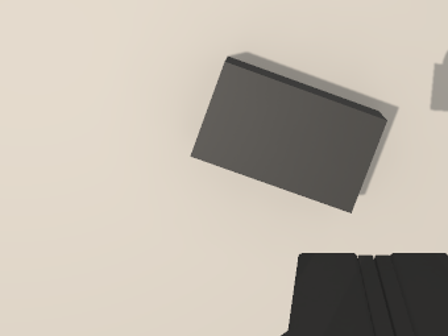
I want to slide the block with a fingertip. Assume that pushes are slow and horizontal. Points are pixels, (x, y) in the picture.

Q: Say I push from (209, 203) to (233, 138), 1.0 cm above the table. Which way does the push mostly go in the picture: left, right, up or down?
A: up

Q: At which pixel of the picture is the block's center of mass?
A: (288, 132)

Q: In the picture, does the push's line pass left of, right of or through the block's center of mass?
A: Left of it

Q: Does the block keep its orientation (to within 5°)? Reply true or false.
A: false
